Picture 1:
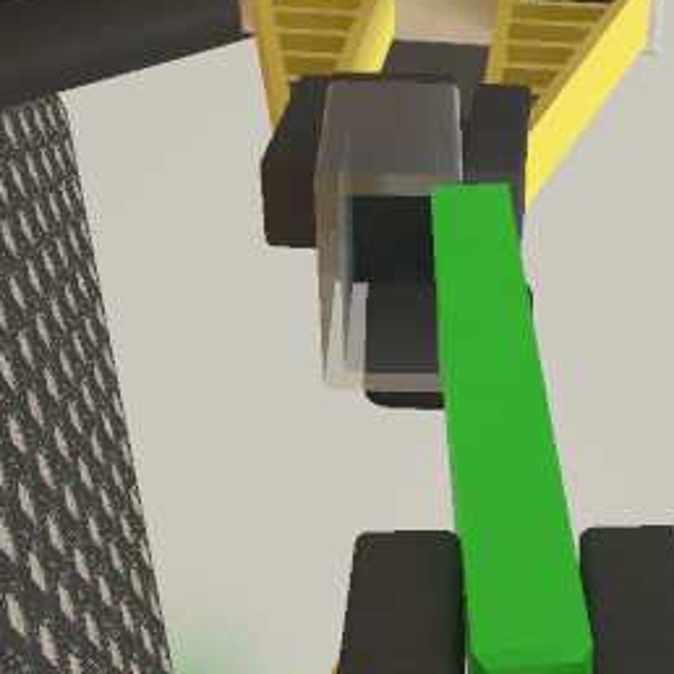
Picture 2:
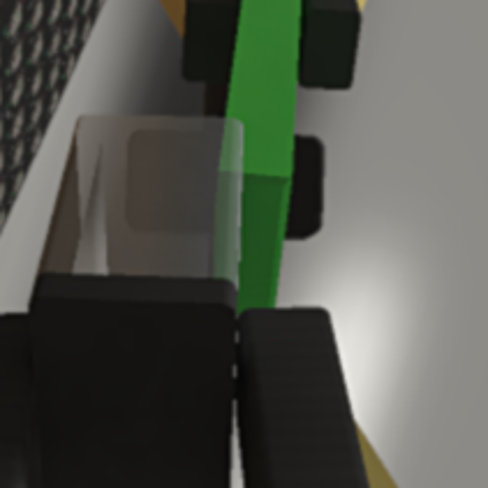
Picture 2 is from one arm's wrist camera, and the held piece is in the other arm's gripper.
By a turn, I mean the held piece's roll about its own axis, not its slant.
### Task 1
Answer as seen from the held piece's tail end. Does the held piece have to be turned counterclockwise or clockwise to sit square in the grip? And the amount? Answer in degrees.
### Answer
Counterclockwise, 0.1°
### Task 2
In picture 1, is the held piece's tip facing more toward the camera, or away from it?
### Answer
Away
